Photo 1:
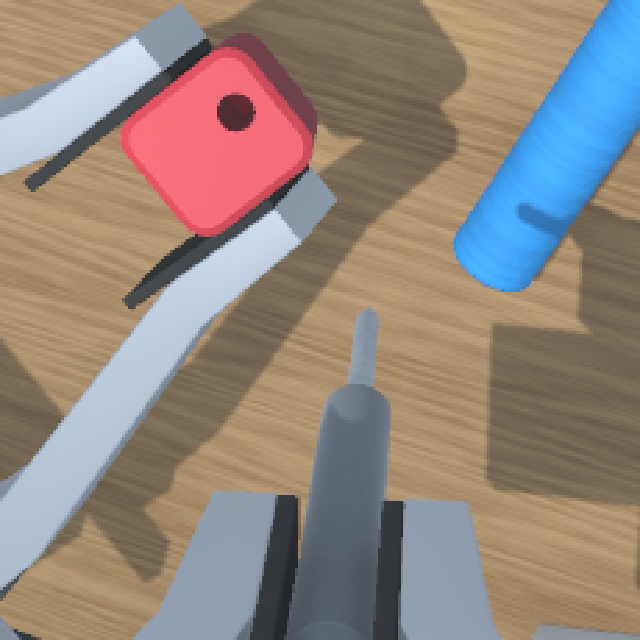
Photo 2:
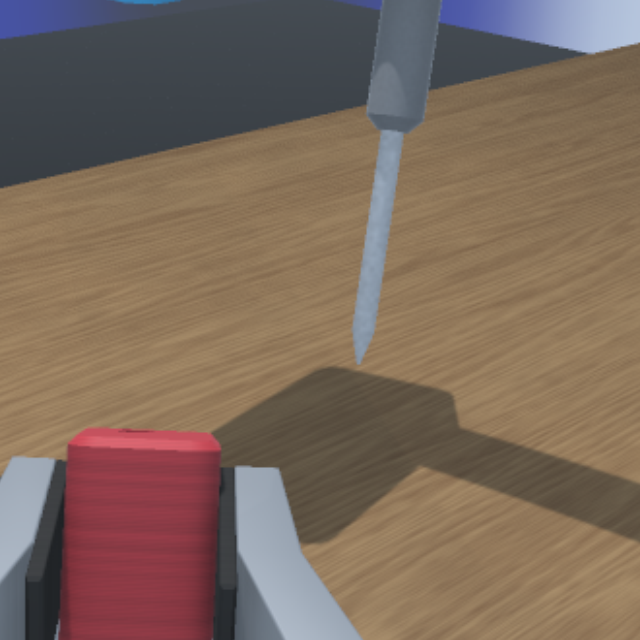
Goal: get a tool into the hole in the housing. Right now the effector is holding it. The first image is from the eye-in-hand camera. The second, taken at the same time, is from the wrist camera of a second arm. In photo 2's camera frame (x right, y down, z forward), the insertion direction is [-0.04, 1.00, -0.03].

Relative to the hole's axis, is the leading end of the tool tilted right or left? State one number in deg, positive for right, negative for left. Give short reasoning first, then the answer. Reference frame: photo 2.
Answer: Leading end at [358, 364]
50 mm back along its center line: [406, 35]
If it were straight, that would be at [371, 41]
The difference has a component of 30.7 px right
At about 6.59 px/mm, that's 30.7 / 6.59 = 4.7 mm
Its back end leans asin(4.7 / 50) = 5° that way, so its leading end points left
So: -5
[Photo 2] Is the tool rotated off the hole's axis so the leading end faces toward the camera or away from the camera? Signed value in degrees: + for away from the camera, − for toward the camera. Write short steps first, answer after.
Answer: If it were straight, the tool would be seen about 90° from end-on
It's seen about 83° from end-on
Its back end leans 90 - 83 = 7° toward the camera, so its leading end points away from the camera
So: 7
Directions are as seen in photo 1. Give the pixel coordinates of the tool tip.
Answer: [369, 308]
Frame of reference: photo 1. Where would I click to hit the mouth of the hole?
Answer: [236, 112]
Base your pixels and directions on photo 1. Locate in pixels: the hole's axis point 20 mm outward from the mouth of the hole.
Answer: [226, 127]
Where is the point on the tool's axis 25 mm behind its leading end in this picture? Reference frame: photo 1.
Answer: [361, 375]
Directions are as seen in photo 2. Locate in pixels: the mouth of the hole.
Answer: [135, 431]
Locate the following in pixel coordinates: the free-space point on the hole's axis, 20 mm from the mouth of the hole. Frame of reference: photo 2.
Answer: [141, 301]
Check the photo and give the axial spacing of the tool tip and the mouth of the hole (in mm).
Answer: 11.9
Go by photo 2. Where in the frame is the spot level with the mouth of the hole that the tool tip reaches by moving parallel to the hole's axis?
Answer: [355, 441]
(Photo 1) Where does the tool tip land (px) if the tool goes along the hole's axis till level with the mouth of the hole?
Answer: [368, 291]
